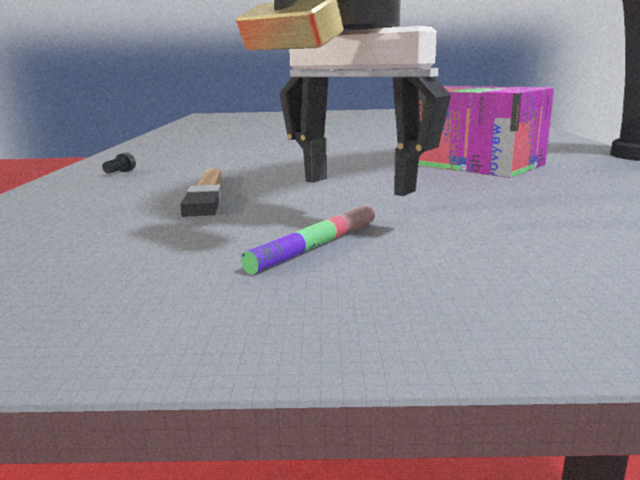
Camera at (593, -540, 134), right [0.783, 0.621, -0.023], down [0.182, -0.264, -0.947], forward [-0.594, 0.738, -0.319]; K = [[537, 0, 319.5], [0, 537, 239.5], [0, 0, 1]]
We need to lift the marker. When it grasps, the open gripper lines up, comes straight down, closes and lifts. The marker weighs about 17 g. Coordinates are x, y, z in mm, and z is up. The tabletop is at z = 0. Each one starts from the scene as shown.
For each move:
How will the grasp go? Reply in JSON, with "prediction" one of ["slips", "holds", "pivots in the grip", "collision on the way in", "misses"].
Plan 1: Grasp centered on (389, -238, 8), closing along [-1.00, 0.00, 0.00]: {"prediction": "collision on the way in"}
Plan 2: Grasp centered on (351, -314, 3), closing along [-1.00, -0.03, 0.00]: {"prediction": "holds"}
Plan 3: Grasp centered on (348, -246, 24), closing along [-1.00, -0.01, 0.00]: {"prediction": "misses"}
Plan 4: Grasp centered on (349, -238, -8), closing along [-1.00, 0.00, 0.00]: {"prediction": "collision on the way in"}
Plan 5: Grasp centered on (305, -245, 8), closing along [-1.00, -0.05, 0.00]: {"prediction": "collision on the way in"}
